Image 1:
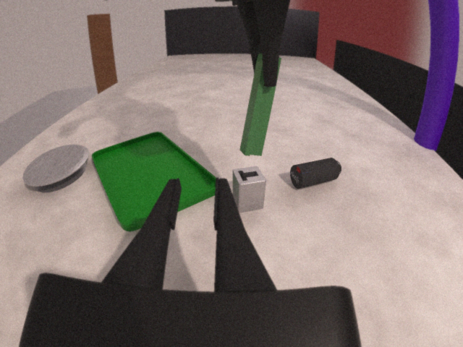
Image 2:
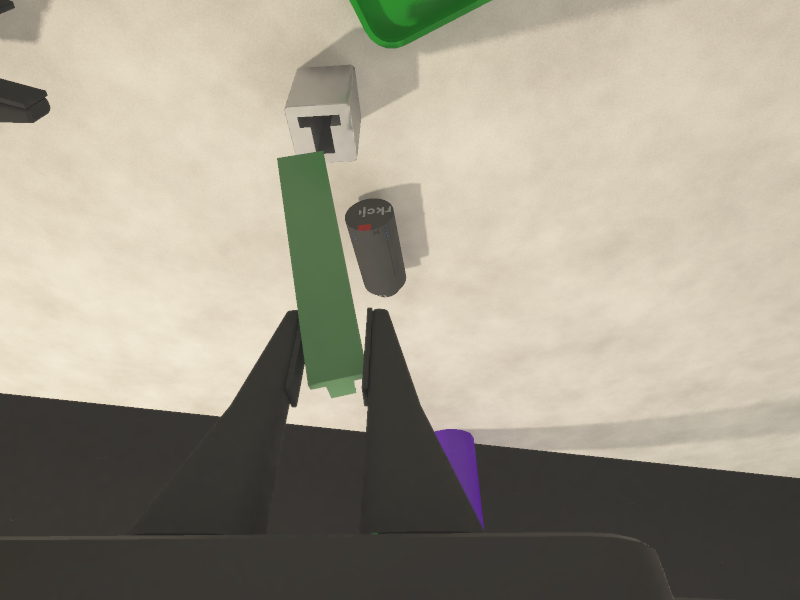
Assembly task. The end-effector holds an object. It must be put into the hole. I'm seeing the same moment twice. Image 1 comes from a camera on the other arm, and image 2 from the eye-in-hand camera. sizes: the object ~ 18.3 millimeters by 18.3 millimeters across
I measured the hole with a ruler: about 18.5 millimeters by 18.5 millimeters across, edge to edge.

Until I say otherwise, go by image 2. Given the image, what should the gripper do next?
Tilt the object's rear end 16° left and 9° towards the camera, pivoting on its tip. Roll it 2° counterclockwise, as seen from its rear end. Shift the object 4.3 mm right and 1.5 mm towards the camera. Then guide it straight in.
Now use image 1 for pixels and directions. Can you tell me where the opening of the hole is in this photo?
(248, 174)
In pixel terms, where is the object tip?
(251, 153)
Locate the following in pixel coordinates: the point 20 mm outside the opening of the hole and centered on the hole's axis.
(249, 157)
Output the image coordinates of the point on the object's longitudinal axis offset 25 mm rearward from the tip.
(256, 128)
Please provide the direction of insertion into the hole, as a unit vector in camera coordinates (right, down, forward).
[0.00, 0.83, 0.56]
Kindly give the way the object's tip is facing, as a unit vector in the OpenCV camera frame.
[-0.18, 0.93, 0.32]
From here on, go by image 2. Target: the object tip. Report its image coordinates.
(304, 170)
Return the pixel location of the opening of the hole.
(322, 135)
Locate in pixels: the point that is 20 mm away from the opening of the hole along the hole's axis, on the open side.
(317, 160)
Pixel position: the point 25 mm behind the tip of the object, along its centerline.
(312, 218)
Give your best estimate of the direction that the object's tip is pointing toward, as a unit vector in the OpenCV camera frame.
[-0.22, -0.87, 0.45]
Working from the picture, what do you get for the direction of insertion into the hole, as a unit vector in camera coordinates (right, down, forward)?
[0.00, -0.76, 0.65]
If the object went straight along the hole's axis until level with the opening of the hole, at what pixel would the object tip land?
(312, 135)
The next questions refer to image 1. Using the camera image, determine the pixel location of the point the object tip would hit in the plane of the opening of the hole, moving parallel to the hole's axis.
(250, 177)
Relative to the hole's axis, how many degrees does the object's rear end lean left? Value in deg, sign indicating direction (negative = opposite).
-9
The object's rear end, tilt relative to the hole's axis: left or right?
Right
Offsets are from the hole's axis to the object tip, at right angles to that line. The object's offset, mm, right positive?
1.3 mm
